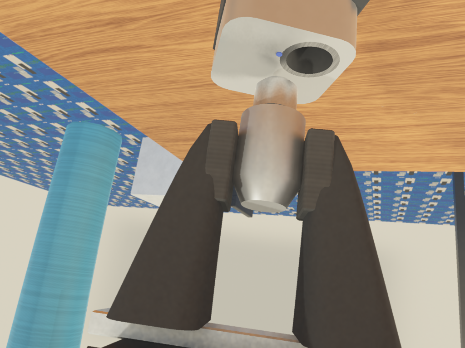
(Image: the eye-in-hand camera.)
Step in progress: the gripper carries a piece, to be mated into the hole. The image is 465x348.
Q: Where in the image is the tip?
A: (277, 84)
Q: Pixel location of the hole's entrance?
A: (309, 60)
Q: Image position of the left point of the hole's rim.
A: (286, 59)
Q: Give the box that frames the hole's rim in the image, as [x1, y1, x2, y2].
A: [286, 46, 332, 73]
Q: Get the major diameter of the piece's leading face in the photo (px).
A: 30
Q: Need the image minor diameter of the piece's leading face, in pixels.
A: 17
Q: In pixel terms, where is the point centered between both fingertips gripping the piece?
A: (271, 135)
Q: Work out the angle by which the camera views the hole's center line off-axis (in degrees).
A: 55
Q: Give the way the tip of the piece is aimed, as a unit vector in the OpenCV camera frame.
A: [0.14, -0.94, 0.32]
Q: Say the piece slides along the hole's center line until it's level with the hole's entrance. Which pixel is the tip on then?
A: (278, 69)
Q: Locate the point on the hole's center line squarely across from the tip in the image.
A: (307, 76)
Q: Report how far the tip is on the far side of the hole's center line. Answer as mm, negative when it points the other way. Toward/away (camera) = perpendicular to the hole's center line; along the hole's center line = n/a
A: 6.0
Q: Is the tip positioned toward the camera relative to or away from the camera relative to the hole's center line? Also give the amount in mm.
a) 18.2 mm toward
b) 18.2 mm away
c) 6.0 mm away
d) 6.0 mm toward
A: c
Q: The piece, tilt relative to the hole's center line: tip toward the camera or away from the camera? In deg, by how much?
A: 2° away
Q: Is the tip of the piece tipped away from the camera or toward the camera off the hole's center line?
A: Away
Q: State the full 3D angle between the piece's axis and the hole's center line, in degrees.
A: 2
